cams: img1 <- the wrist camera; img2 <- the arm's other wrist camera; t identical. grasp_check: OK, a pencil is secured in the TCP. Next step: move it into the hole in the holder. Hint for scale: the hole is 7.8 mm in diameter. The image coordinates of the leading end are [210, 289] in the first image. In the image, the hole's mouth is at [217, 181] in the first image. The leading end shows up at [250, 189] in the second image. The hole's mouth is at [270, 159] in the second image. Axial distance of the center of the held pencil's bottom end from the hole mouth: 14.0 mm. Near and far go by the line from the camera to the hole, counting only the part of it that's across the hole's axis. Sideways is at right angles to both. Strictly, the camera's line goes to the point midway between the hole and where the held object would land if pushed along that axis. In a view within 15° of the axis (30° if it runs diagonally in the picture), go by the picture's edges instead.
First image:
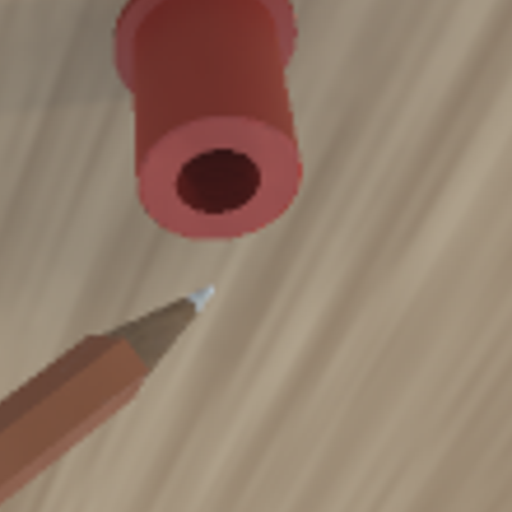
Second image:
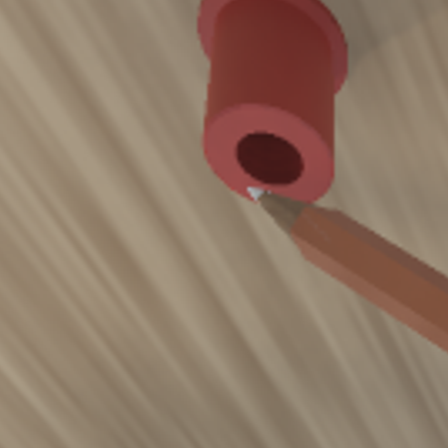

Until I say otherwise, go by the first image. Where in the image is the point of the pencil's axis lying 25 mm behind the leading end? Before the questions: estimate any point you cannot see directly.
[61, 404]
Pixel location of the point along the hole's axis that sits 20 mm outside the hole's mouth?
[229, 291]
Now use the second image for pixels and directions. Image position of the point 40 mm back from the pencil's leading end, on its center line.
[428, 302]
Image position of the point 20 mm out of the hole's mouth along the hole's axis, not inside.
[266, 245]
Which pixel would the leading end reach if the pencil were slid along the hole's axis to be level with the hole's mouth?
[253, 131]
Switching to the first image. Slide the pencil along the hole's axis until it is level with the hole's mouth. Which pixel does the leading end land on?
[203, 214]
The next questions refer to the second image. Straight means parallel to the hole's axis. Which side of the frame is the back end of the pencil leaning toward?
Right
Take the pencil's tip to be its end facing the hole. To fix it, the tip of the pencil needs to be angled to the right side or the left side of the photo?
It needs to be angled to the right side.
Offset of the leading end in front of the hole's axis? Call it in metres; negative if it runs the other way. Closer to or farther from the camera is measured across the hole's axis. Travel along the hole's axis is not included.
0.0036
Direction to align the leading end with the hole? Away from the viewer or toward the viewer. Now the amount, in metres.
away, 0.0036 m
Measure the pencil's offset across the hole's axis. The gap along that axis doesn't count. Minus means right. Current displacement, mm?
2.0 mm
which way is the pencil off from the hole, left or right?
left
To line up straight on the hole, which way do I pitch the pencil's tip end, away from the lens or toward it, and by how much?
Toward the lens, 20°
